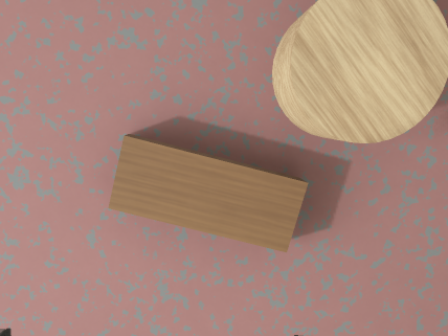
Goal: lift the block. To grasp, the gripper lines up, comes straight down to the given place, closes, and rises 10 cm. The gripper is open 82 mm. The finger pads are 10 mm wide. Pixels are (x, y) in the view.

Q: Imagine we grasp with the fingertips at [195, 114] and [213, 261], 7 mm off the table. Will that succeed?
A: Yes
